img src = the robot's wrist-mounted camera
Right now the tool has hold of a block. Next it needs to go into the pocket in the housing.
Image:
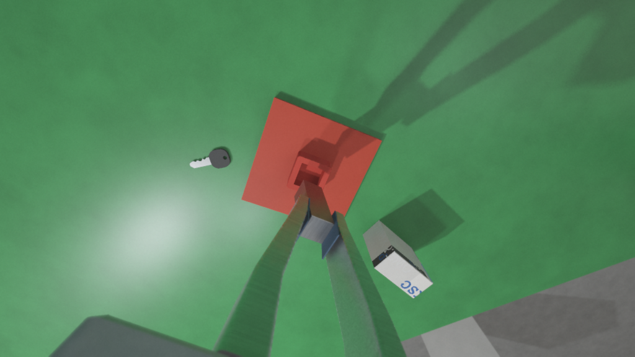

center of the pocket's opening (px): (309, 177)
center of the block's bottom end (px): (307, 191)
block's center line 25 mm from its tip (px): (311, 205)
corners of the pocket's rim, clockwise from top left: (302, 162), (324, 171), (315, 192), (293, 184)
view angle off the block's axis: 28 deg
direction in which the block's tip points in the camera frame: [-0.14, -0.41, 0.90]
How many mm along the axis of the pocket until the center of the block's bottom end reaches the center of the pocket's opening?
Unclear at this size: roughly 5 to 31 mm. A closer look would help.
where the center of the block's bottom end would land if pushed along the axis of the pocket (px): (307, 181)
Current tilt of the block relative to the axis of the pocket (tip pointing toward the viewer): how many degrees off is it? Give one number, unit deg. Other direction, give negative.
3
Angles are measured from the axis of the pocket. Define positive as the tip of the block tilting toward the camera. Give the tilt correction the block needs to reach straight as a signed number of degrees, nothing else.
-3
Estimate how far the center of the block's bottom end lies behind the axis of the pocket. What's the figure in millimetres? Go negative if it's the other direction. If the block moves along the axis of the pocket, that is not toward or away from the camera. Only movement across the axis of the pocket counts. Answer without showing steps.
4.1
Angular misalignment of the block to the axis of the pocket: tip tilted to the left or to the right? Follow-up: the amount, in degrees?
6 deg left
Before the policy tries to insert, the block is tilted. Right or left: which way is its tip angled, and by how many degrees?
Left, 6 degrees
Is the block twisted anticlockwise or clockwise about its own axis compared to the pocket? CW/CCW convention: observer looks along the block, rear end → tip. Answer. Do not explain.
clockwise
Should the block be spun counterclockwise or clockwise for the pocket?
Counterclockwise
